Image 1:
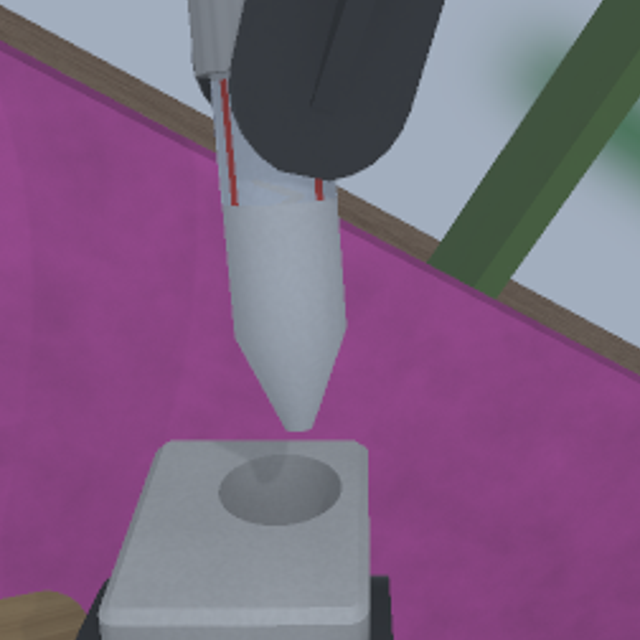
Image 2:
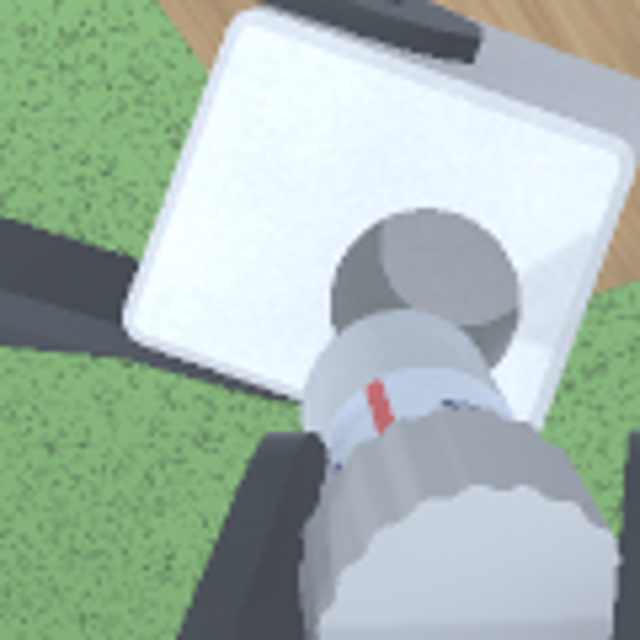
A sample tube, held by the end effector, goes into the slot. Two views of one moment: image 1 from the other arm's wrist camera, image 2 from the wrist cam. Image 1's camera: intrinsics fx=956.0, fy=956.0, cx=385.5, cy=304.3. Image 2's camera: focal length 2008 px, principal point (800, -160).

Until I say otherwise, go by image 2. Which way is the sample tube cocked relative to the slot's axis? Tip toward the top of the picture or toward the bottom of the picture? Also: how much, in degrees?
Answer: 1° up

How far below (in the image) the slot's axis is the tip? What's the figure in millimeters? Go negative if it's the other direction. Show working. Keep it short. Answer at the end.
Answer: Tip at (382, 359), slot at (425, 303)
Gap along the axis ≈ 10.1 mm
Pushed straight in, it lands at (401, 329)
Its miss has a component of 26.2 px toward the bottom of the picture
Scale that way ≈ 11.66 px/mm
Offset = 26.2 / 11.66 = 2.2 mm
Final answer: 2.2

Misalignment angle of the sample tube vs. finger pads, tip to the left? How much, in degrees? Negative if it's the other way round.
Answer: 14

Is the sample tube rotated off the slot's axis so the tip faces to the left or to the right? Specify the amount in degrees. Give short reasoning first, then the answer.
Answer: Tip at (382, 359)
50 mm back along its center line: (461, 586)
If it were straight, that would be at (234, 585)
The difference has a component of 221.5 px to the right
At about 17.86 px/mm, that's 221.5 / 17.86 = 12.4 mm
Its tail end leans asin(12.4 / 50) = 14° that way, so its tip points to the left
Final answer: 14° left
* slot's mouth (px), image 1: (280, 487)
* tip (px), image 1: (299, 427)
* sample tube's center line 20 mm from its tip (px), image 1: (286, 273)
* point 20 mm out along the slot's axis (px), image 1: (274, 354)
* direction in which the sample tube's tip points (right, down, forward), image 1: [0.06, 0.98, 0.18]
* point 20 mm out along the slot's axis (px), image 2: (387, 362)
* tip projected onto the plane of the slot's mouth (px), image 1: (301, 492)

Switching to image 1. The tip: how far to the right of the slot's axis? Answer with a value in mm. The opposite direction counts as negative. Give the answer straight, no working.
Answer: 2.7

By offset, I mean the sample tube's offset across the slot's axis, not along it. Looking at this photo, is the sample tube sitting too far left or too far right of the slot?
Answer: It's sitting too far right.
